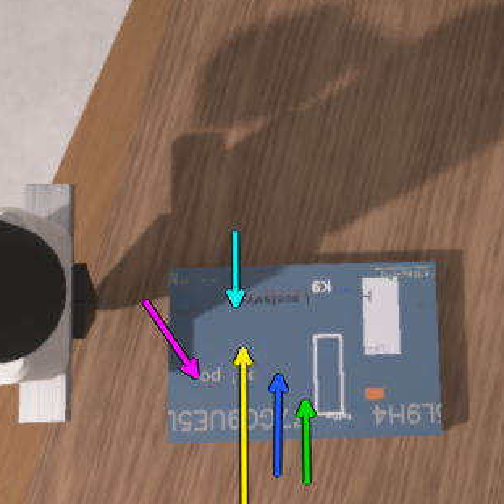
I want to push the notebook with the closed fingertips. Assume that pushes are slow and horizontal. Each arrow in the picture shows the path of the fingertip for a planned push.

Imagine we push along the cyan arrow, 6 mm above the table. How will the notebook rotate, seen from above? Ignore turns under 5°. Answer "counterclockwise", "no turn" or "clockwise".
counterclockwise
